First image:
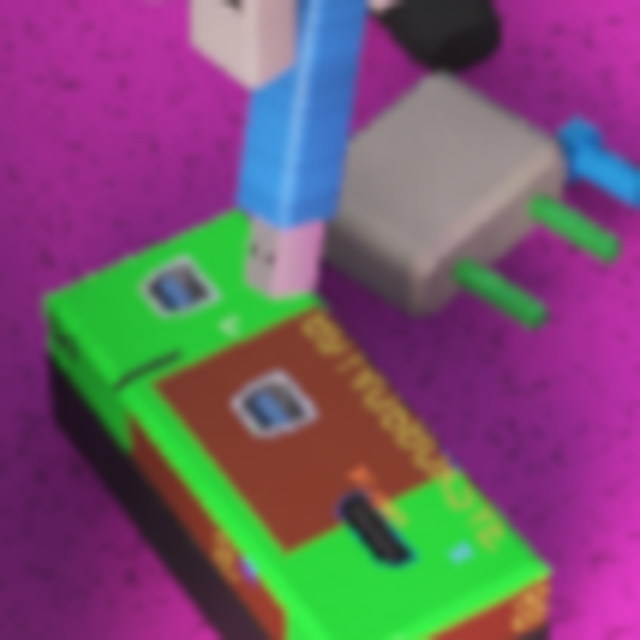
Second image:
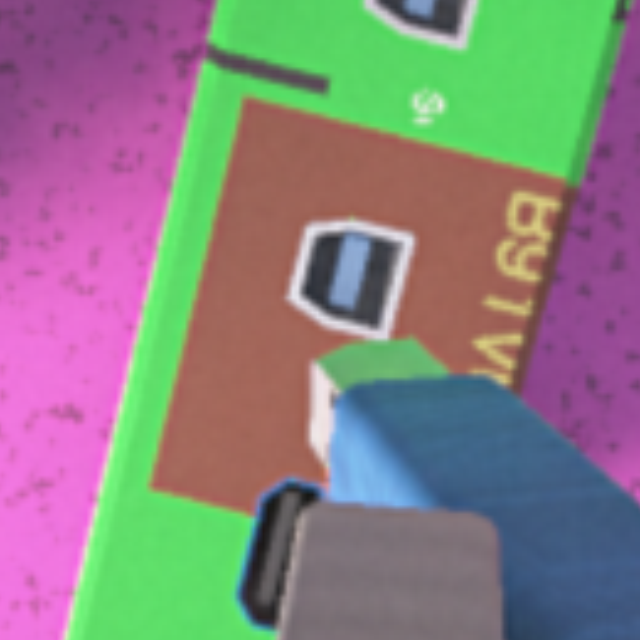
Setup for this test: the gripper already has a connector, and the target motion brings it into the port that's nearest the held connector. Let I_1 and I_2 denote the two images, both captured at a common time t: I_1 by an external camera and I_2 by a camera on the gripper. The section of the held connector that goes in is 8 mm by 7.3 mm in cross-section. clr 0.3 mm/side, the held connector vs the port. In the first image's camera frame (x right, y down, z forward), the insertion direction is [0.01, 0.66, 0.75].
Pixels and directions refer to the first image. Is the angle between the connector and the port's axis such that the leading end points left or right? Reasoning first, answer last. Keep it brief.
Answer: Leading end at (275, 285)
30 mm back along its center line: (303, 91)
If it were straight, that would be at (272, 135)
The difference has a component of 32.8 px right
At about 7.34 px/mm, that's 32.8 / 7.34 = 4.5 mm
Its back end leans asin(4.5 / 30) = 9° that way, so its leading end points left
Final answer: Left
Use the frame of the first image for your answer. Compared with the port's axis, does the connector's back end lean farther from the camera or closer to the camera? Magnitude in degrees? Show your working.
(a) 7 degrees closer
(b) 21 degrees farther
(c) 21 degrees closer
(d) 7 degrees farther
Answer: Leading end at (275, 285)
30 mm back along its center line: (303, 91)
If it were straight, that would be at (272, 135)
The difference has a component of 55.8 px farther from the camera
At about 5.19 px/mm, that's 55.8 / 5.19 = 10.8 mm
Its back end leans asin(10.8 / 30) = 21° that way, so its leading end points closer to the camera
Final answer: b
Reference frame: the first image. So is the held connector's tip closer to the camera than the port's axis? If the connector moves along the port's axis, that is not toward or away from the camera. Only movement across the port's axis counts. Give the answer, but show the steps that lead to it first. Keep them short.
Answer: The first image: leading end at (275, 285), port at (272, 406)
The second image: leading end at (360, 397), port at (349, 275)
Let g be the gap along the axis, d the offset away from the first image's camera, and s the offset to the right in the first image
s ≈ 1.0 mm
In the first image it looks 17.1 mm out along the axis: 0.65 g + 0.76 d = 17.1
In the second image it looks 8.0 mm out along the axis: 0.41 g - 0.75 d + 0.51 s = 8.0
Solving: g = 23.2 mm, d = 2.7 mm
Final answer: No
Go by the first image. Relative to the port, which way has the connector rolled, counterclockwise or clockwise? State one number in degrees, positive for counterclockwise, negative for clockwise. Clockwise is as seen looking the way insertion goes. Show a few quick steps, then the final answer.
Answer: Across its leading end, its midline runs from (256, 274) to (295, 296)
Matched to the port, that would run from (260, 273) to (291, 297)
So it's rolled about 10° counterclockwise
Final answer: 10
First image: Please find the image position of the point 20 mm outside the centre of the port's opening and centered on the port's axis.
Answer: (269, 315)
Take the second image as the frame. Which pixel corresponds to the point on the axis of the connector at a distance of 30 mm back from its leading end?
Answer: (532, 598)
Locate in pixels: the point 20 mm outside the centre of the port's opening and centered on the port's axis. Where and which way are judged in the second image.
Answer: (327, 391)
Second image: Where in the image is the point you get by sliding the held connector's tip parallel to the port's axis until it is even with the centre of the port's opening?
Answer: (379, 261)
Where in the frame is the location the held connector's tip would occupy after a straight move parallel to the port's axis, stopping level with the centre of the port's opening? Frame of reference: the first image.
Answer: (278, 391)
